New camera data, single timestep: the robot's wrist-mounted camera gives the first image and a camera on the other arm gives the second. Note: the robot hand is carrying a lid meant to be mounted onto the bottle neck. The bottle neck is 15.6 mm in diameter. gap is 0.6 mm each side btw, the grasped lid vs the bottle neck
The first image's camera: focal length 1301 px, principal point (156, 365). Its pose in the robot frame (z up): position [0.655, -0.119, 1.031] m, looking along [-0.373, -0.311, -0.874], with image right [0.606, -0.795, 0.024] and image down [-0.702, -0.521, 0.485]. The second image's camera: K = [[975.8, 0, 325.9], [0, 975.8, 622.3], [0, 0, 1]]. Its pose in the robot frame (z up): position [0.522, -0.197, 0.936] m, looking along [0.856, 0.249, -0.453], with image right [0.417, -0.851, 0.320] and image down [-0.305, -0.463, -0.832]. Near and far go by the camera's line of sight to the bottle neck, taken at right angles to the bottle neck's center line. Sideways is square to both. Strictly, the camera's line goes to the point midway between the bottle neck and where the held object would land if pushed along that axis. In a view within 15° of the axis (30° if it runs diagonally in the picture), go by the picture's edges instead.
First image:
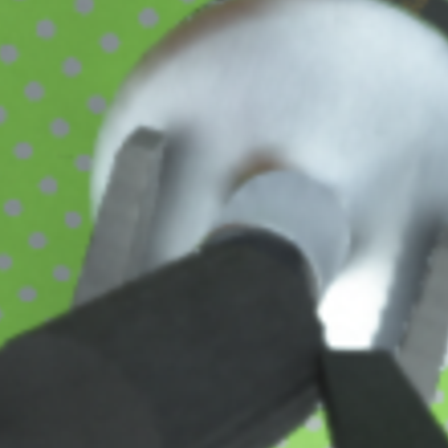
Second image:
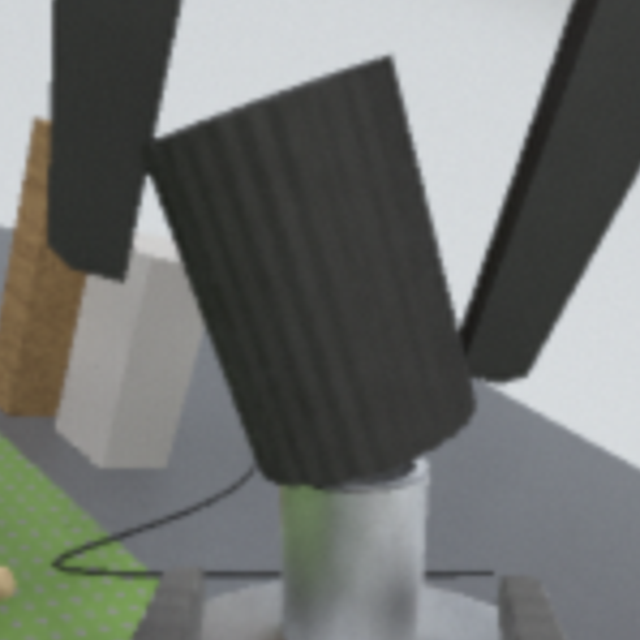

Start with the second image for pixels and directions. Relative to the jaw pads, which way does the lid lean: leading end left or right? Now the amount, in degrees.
Right, 34°
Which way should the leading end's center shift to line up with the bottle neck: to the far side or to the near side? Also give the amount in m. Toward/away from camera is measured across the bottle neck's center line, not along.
Far side, 0.0041 m
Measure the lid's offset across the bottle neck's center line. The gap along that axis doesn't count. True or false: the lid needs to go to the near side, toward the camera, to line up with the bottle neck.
False
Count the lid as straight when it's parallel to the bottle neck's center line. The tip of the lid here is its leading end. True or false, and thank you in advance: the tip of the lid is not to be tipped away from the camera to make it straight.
True
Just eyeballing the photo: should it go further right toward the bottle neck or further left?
It should go further left.
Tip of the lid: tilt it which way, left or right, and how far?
18° to the left
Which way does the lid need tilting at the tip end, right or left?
Left
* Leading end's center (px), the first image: (240, 342)
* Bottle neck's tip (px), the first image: (250, 291)
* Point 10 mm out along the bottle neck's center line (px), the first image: (229, 326)
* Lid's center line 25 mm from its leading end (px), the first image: (100, 428)
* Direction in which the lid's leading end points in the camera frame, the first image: [0.57, -0.33, 0.76]
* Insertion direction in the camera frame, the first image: [0.28, -0.41, 0.87]
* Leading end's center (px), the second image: (365, 433)
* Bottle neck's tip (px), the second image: (354, 463)
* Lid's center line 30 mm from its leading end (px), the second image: (263, 102)
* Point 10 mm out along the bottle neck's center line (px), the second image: (356, 366)
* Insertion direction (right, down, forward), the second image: [-0.01, 0.88, 0.48]
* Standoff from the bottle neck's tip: 0.0045 m
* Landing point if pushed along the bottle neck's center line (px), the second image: (364, 477)
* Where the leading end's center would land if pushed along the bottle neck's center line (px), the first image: (249, 326)
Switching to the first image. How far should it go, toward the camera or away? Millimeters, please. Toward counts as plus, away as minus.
+3.8 mm
